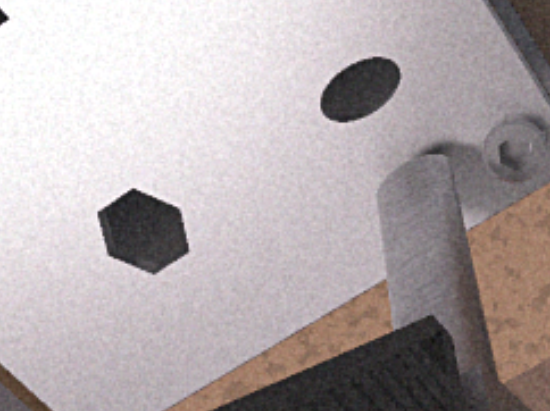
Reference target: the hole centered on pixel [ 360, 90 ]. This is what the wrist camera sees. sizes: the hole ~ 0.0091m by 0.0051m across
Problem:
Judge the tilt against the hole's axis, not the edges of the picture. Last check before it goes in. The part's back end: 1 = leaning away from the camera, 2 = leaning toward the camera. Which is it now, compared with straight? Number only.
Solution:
1

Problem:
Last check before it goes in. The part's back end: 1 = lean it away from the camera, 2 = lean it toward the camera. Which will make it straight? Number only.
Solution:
2

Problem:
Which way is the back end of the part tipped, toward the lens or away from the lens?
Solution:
Away from the lens

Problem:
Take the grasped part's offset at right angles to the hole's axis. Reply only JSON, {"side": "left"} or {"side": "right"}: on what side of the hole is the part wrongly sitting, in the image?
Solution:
{"side": "right"}

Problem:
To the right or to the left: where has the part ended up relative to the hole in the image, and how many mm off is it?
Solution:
To the right, 7.2 mm

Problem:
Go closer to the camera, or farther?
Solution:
Closer.

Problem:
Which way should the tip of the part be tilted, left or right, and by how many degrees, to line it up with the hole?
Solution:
Right, 12 degrees

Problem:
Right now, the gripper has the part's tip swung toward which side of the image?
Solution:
Left
